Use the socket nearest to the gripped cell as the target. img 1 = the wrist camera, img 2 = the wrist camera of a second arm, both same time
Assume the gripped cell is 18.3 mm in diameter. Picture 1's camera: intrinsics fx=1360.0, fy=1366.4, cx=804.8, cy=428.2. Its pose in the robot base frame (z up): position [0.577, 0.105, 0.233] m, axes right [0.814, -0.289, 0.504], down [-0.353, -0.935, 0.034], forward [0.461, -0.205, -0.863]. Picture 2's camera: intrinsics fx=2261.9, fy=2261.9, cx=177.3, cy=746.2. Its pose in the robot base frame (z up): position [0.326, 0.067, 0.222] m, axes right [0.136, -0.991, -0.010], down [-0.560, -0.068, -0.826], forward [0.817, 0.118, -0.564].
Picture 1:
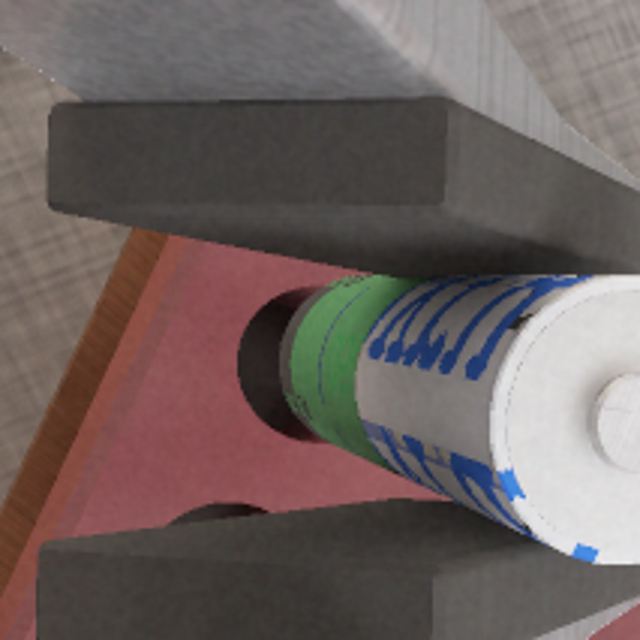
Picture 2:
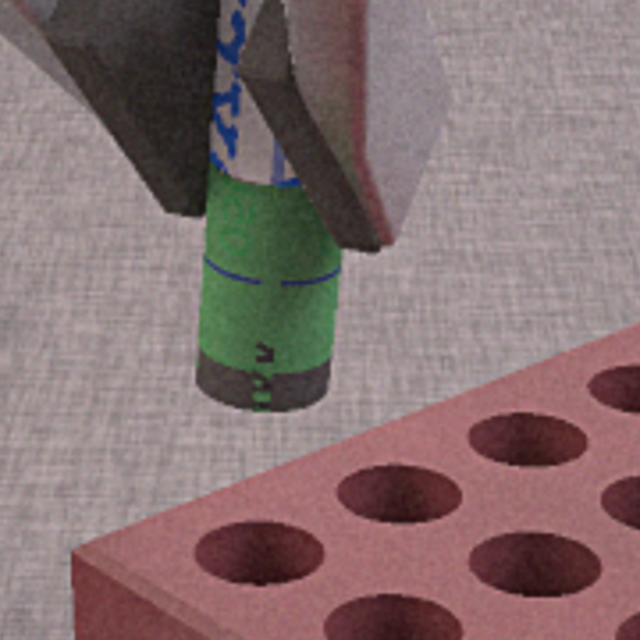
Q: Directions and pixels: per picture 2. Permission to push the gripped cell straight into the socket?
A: No. Tilt the gripped cell's rear end 4° left, pivoting on its tip. Then guide it straight in.
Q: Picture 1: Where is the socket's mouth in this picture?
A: [321, 364]
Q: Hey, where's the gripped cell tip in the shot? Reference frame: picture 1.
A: [371, 363]
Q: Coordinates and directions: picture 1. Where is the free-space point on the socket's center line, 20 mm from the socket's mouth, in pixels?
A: [357, 363]
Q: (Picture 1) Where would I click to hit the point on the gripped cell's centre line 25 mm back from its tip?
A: [443, 379]
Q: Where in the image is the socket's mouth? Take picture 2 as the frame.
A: [259, 552]
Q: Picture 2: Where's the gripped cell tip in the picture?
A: [261, 384]
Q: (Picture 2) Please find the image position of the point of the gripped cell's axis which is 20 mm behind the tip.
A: [273, 245]
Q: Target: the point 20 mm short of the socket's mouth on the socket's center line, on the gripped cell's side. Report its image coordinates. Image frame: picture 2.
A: [260, 426]
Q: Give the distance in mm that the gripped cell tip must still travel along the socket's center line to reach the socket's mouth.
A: 26.2 mm
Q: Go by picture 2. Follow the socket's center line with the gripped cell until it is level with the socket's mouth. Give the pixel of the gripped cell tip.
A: [259, 552]
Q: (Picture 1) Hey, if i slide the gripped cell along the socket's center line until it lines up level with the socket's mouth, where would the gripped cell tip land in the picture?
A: [321, 365]
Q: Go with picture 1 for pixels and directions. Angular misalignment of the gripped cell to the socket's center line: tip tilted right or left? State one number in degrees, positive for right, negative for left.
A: -1
